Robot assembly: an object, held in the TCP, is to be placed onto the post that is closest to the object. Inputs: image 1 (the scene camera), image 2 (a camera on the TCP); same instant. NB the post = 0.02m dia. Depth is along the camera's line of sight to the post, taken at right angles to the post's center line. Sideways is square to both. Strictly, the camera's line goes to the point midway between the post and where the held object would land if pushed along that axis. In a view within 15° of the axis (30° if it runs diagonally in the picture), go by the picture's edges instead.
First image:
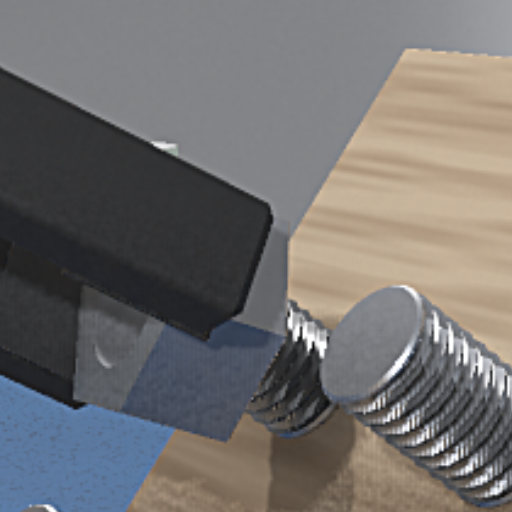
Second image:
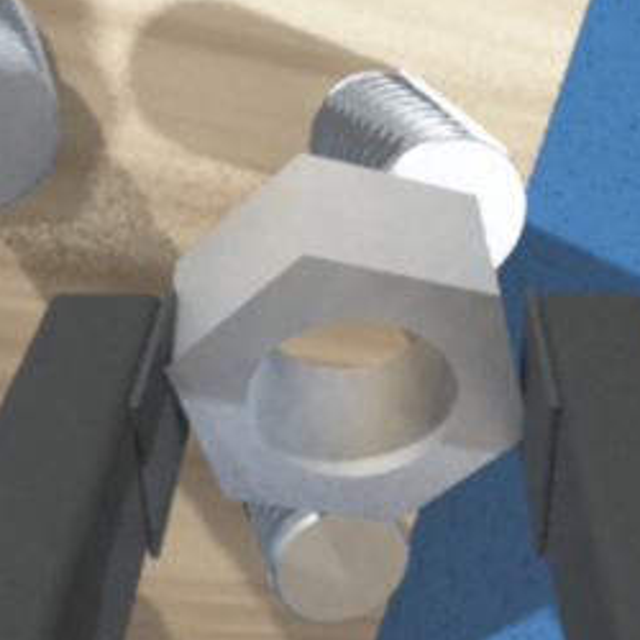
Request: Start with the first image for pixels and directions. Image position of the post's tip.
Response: (368, 341)
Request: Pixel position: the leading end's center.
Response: (233, 328)
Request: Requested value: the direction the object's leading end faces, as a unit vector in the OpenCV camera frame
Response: [0.87, 0.24, 0.44]
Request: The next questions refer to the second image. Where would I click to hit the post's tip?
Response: (451, 217)
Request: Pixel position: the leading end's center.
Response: (346, 296)
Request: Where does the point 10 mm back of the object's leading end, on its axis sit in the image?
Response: (350, 356)
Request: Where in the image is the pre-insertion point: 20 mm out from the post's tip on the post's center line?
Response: (515, 283)
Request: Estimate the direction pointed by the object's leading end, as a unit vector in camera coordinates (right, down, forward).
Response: [-0.06, -0.68, 0.73]
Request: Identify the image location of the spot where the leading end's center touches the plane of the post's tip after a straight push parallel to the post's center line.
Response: (320, 256)
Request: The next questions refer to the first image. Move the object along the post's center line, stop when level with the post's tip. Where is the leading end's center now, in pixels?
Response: (287, 369)
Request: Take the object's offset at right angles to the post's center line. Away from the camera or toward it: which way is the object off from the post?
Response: away
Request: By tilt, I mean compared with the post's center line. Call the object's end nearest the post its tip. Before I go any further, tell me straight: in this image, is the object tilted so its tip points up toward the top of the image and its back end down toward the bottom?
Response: Yes
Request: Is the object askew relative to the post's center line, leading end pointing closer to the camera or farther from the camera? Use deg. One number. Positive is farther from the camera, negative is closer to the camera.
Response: -5
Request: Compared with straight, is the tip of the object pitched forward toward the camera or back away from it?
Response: The tip is pitched forward toward the camera.
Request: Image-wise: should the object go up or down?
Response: Up
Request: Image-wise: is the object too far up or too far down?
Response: Too far down
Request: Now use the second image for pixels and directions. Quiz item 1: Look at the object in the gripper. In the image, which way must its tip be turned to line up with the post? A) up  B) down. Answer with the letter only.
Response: B
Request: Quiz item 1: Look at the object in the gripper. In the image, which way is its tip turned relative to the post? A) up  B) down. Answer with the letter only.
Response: A
